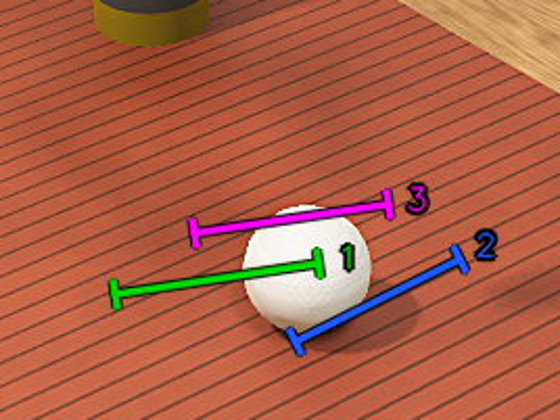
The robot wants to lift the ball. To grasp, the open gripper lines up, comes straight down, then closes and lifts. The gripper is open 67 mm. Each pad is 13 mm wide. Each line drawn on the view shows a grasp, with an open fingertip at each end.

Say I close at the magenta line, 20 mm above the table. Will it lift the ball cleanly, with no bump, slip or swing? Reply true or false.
false
